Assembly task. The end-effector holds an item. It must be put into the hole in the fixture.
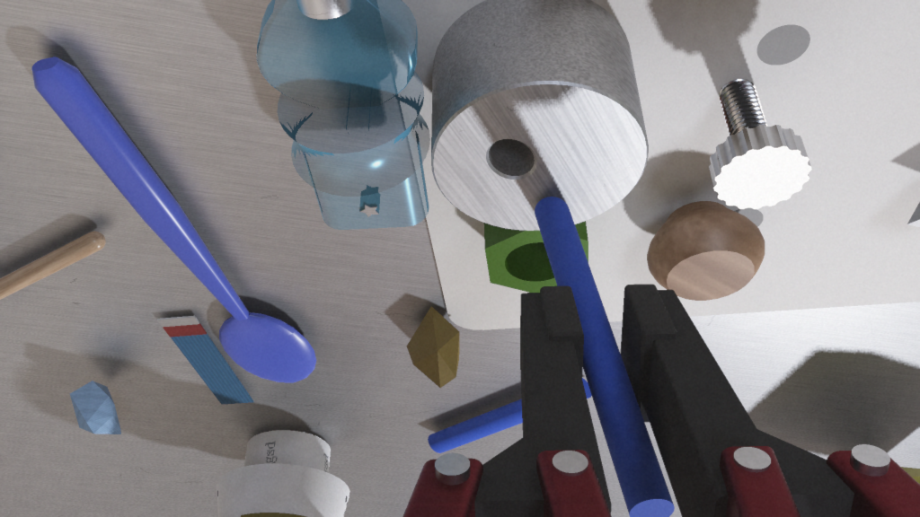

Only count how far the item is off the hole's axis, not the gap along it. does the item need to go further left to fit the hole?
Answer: yes
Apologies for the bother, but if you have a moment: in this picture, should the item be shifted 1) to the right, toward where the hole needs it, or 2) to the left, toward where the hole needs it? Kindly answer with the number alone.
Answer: 2
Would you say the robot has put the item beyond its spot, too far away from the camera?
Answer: Yes
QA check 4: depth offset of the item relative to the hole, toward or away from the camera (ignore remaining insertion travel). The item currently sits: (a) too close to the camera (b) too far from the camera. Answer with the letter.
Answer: b
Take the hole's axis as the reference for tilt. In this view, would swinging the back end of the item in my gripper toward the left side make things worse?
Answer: No
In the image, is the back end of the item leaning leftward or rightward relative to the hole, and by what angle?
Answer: Rightward, 10°
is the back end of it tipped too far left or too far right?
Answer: right
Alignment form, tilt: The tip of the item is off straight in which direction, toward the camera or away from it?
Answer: The tip is off straight by 3° away from the camera.
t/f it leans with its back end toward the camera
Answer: true
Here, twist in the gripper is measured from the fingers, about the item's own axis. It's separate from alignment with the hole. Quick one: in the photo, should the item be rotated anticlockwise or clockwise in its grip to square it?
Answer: It should be rotated clockwise in its grip.
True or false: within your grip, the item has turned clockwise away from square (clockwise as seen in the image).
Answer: False
